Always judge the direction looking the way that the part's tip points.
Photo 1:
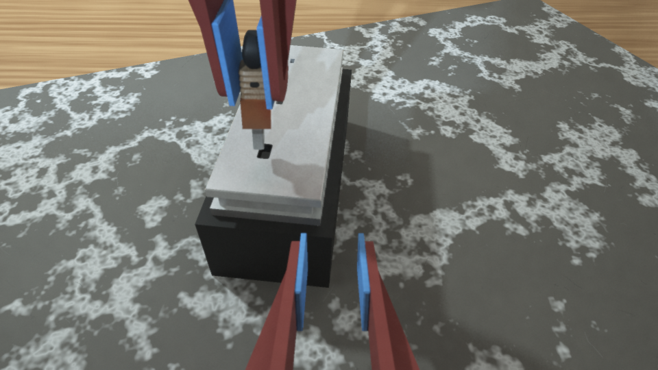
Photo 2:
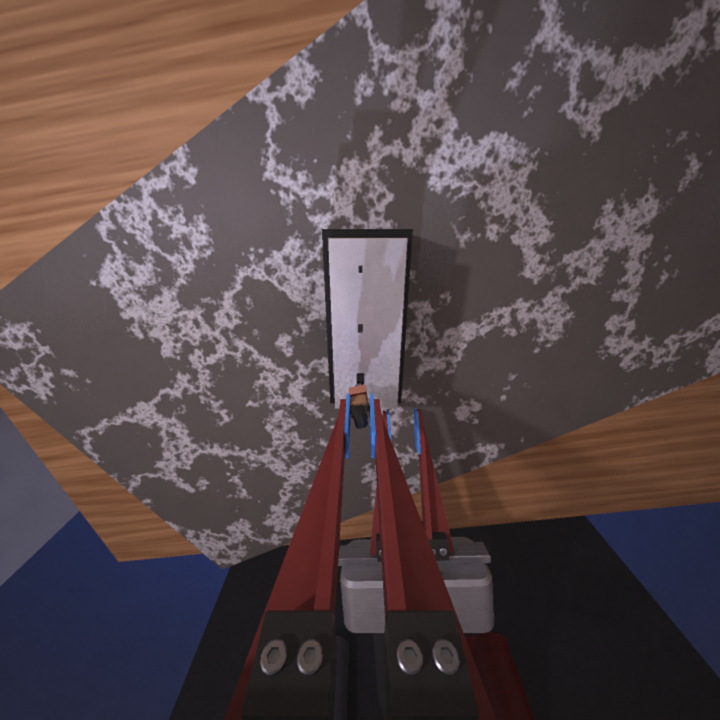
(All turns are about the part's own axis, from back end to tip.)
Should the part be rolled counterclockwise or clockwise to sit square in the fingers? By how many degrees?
11° clockwise
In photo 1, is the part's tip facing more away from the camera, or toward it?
Away
